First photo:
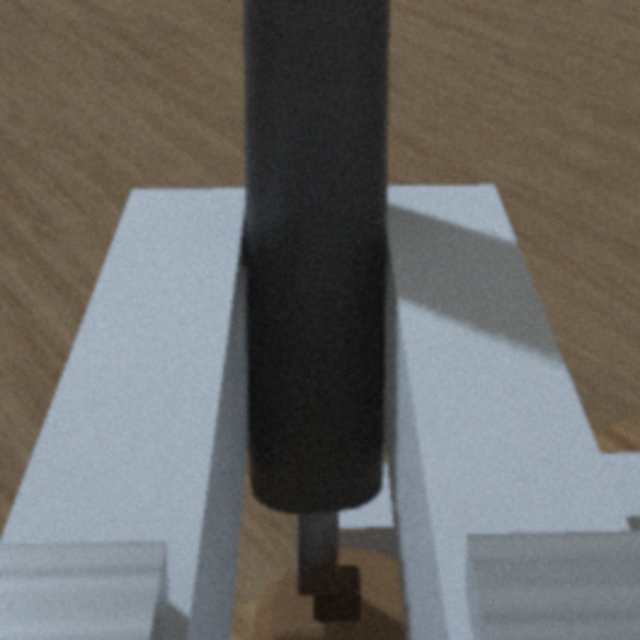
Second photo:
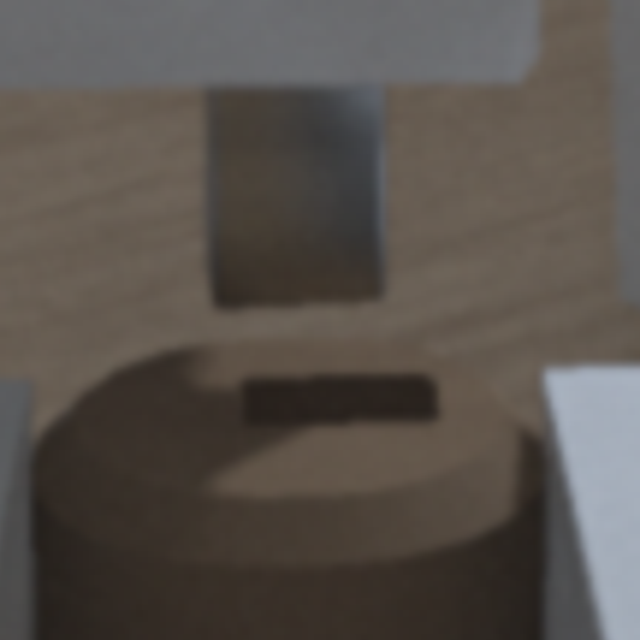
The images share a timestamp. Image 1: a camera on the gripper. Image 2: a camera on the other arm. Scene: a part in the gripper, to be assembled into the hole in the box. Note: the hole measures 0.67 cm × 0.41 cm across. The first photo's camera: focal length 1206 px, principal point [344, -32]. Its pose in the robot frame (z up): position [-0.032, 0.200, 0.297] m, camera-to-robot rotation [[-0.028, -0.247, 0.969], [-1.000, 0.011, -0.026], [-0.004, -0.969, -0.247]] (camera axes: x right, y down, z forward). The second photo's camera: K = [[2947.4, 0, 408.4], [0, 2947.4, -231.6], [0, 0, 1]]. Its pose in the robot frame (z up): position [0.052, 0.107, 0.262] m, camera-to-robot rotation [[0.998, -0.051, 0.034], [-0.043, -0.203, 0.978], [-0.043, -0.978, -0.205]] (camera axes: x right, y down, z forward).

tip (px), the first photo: [314, 571]
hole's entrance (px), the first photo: [337, 592]
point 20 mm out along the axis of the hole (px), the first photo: [335, 374]
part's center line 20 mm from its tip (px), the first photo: [315, 346]
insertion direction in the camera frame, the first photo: [0.00, 0.98, 0.20]
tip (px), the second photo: [295, 288]
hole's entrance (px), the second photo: [338, 399]
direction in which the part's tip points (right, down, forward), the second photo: [0.00, 0.98, 0.21]
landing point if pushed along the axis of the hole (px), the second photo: [296, 377]
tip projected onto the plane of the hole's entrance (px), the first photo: [315, 605]
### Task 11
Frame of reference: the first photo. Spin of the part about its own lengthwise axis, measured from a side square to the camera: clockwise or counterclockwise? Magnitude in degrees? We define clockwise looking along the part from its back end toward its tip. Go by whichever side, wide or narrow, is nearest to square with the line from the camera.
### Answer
6 deg counterclockwise
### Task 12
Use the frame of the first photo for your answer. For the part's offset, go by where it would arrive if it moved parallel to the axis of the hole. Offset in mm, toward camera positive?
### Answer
1 mm
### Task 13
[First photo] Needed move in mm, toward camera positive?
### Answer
-1 mm
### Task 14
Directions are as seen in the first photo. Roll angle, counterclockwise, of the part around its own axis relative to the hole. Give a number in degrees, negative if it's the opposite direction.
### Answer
5
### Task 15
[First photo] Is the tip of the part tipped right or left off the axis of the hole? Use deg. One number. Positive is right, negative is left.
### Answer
-1
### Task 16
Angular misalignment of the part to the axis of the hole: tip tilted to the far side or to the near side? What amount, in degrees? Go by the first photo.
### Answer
0 deg
